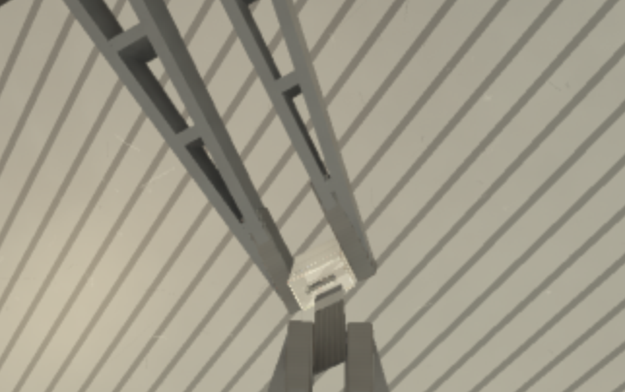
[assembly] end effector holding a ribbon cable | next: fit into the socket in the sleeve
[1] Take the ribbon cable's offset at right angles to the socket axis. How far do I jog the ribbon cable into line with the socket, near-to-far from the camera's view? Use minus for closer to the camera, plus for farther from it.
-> -2 mm
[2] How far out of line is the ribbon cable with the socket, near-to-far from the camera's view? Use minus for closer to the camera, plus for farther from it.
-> +2 mm
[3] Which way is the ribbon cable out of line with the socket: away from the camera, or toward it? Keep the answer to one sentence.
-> It is out of line away from the camera.
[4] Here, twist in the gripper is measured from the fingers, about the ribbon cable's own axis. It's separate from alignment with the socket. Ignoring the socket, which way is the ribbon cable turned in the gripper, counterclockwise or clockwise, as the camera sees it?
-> It's turned counterclockwise in the gripper.
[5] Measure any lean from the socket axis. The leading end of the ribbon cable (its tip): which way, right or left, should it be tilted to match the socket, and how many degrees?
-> Right, 2°
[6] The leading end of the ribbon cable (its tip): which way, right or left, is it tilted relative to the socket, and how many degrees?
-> Left, 2°
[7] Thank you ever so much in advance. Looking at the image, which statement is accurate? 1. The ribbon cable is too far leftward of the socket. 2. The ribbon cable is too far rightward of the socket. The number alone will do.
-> 2
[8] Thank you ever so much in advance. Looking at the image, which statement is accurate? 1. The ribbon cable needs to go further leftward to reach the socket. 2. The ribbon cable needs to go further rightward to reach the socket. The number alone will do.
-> 1
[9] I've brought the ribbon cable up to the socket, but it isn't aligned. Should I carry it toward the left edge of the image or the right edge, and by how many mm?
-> The left edge, 2 mm
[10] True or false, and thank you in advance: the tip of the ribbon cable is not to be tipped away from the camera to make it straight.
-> False
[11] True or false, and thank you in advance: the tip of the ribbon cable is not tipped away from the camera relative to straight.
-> True
